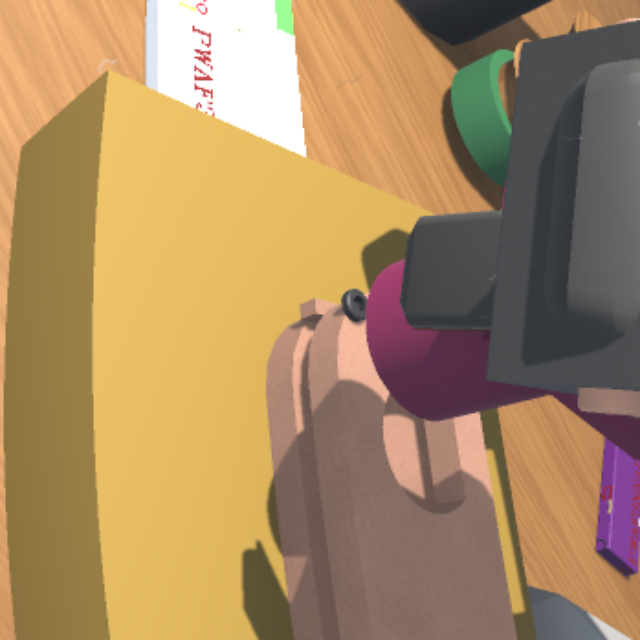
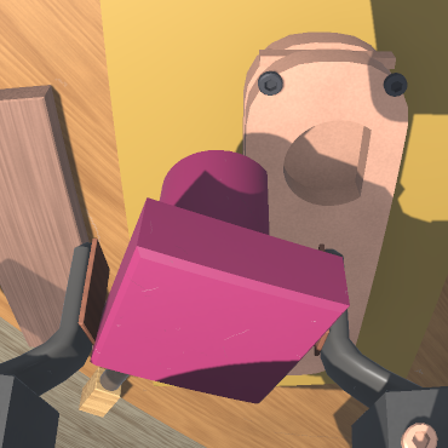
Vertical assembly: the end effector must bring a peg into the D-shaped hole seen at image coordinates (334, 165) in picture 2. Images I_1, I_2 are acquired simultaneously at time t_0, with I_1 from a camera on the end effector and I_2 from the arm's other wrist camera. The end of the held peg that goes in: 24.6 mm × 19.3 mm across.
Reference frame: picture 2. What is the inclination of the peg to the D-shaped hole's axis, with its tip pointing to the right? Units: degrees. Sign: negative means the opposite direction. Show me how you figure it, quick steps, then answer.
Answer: Tip at (218,192)
30 mm back along its center line: (211,301)
If it were straight, that would be at (218,296)
The difference has a component of 8.3 px to the left
At about 5.59 px/mm, that's 8.3 / 5.59 = 1.5 mm
Its tail end leans asin(1.5 / 30) = 3° that way, so its tip points to the right
=> 3
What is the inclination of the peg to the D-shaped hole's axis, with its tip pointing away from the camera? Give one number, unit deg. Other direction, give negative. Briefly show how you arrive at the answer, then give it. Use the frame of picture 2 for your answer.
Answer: If it were straight, the peg would be seen about 38° from end-on
It's seen about 40° from end-on
Its tail end leans 40 - 38 = 2° further from the camera, so its tip points nearer to the camera
=> -2
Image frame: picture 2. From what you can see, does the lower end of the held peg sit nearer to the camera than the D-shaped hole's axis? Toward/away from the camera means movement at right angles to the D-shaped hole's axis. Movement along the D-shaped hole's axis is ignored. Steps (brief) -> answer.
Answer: Picture 2: tip at (218,192), D-shaped hole at (334,165)
Picture 1: tip at (417,342), D-shaped hole at (431,443)
Let g be the gap along the axis, d the offset away from picture 2's camera, and s the offset to the right in picture 2
s ≈ -28.4 mm
In picture 2 it looks -1.4 mm out along the axis: 0.6 g + 0.79 d + 0.13 s = -1.4
In picture 1 it looks 1.9 mm out along the axis: 0.8 g - 0.01 d + 0.6 s = 1.9
Solving: g = 23.5 mm, d = -14.9 mm
=> yes
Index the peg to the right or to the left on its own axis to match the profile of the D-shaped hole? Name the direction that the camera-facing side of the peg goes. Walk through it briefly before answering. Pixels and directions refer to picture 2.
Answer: Across its tip, its midline runs from (181,180) to (254,203)
Matched to the D-shaped hole, that would run from (180,191) to (257,193)
So it's rolled about 22° to the right
=> left
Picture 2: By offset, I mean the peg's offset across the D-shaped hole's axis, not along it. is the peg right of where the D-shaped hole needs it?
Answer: no
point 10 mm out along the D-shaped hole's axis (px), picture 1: (473,432)
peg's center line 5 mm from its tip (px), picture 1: (443,334)
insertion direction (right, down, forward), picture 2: [0.01, -0.57, 0.82]
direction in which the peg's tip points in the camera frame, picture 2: [0.05, -0.60, 0.80]
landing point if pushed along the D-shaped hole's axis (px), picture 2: (218,136)
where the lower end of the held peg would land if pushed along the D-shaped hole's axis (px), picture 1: (310,378)
